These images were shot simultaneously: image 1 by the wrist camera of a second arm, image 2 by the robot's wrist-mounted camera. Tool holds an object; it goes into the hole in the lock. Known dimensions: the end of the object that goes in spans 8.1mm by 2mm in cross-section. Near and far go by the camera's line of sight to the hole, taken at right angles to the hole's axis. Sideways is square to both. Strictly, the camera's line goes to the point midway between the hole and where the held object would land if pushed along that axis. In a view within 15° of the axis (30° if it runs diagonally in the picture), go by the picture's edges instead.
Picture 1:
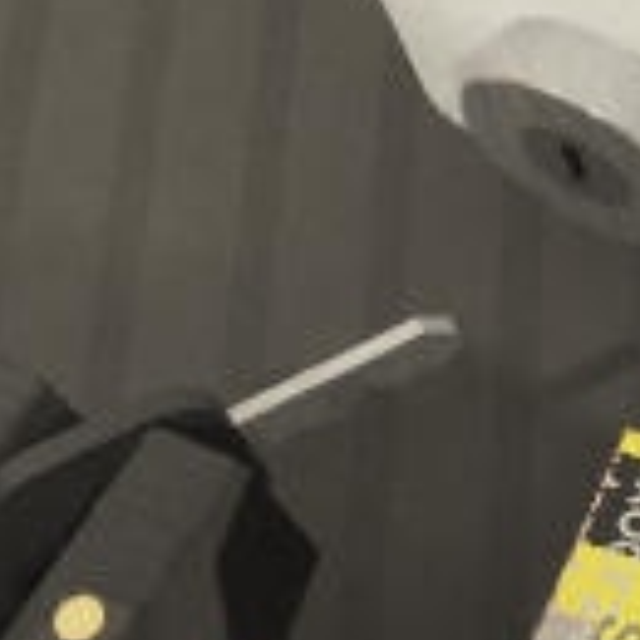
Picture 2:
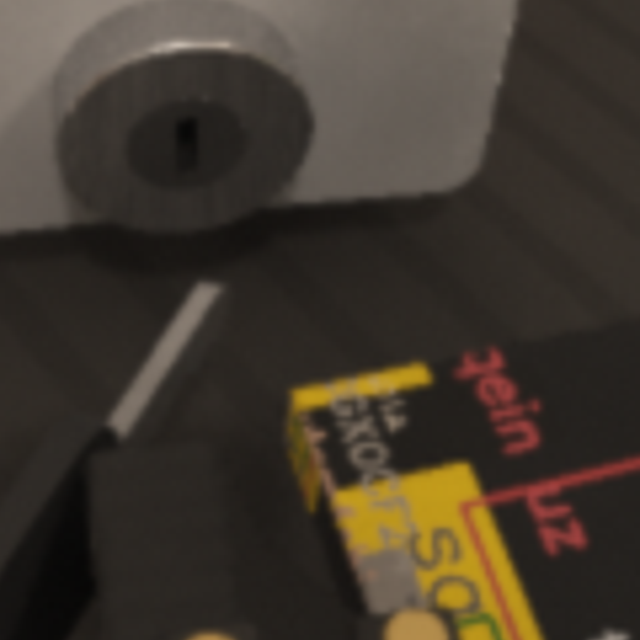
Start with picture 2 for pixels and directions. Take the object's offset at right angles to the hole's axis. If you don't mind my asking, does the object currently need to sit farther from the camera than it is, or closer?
farther
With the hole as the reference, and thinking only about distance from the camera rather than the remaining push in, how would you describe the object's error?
Closer to the camera than the target
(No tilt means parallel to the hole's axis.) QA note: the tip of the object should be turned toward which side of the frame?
Left
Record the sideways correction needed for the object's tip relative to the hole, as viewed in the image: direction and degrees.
Left, 33°
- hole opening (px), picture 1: [576, 166]
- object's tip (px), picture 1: [456, 331]
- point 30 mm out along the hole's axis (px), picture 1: [436, 384]
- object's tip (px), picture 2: [221, 293]
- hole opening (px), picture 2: [186, 145]
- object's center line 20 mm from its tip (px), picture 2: [128, 438]
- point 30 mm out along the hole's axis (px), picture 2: [229, 352]
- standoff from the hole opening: 24 mm
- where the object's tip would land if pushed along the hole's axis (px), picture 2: [186, 129]
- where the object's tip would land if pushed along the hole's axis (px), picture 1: [571, 153]
